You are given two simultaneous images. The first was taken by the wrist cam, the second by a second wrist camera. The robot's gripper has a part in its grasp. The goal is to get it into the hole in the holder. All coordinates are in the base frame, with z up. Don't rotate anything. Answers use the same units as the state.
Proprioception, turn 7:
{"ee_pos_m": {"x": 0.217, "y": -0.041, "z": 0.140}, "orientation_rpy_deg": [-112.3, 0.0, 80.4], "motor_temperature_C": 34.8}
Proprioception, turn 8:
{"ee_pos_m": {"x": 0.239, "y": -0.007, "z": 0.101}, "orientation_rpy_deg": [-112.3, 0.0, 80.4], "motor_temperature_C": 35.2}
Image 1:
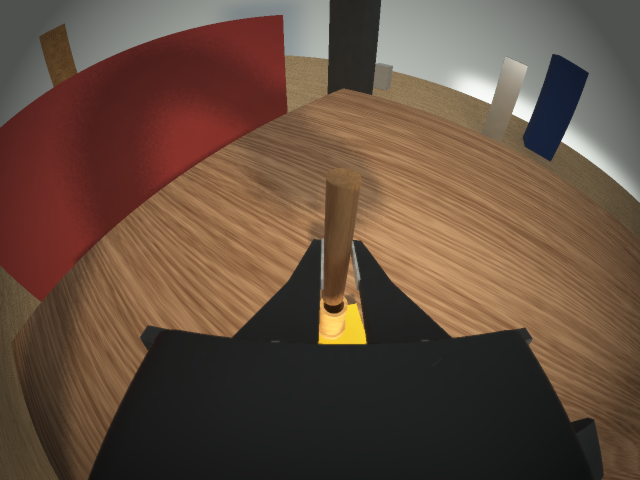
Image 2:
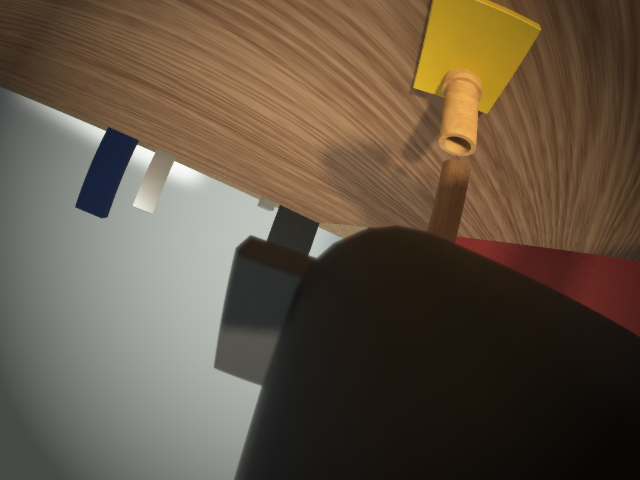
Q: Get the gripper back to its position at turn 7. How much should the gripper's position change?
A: {"x": -0.022, "y": -0.034, "z": 0.039}
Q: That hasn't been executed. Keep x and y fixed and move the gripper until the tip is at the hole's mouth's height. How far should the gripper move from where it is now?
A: {"x": 0.000, "y": 0.000, "z": -0.011}
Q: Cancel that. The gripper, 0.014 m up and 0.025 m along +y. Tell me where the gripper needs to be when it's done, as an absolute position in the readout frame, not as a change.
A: {"x": 0.239, "y": 0.018, "z": 0.115}
